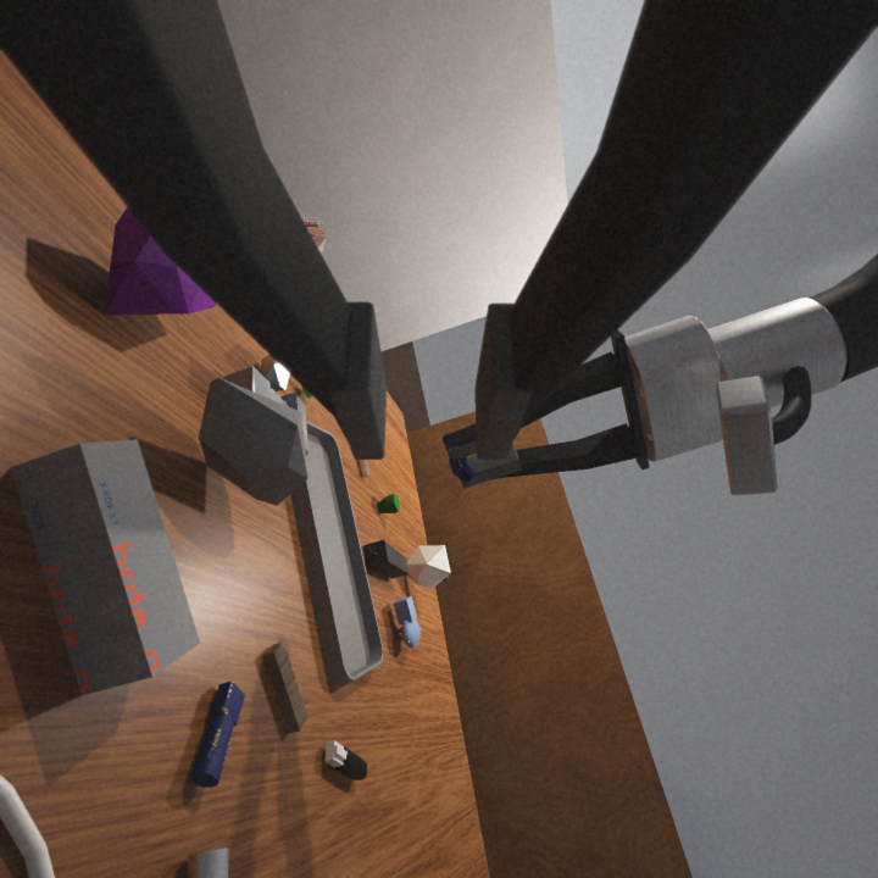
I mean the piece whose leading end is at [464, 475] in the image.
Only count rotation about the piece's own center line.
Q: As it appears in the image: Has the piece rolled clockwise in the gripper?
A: No
